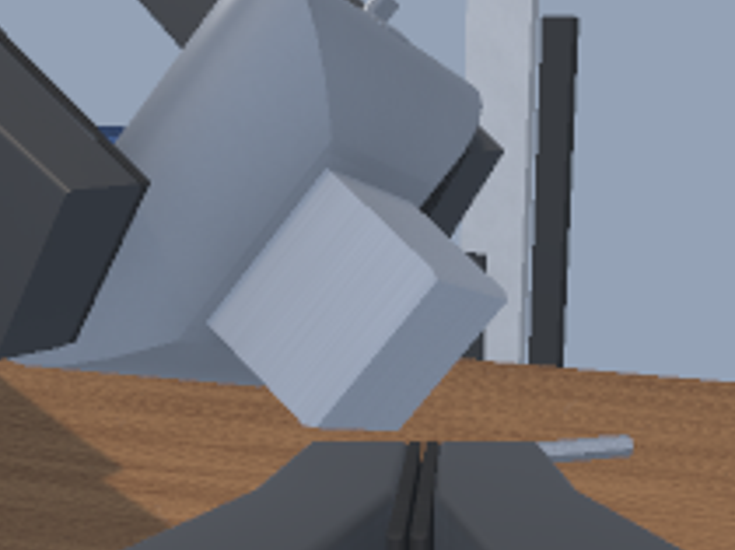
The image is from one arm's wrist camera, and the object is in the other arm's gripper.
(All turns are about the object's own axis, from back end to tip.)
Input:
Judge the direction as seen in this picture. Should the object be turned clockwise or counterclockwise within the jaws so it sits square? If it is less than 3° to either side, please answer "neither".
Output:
Counterclockwise
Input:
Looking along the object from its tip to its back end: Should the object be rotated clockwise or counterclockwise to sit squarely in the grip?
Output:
Counterclockwise
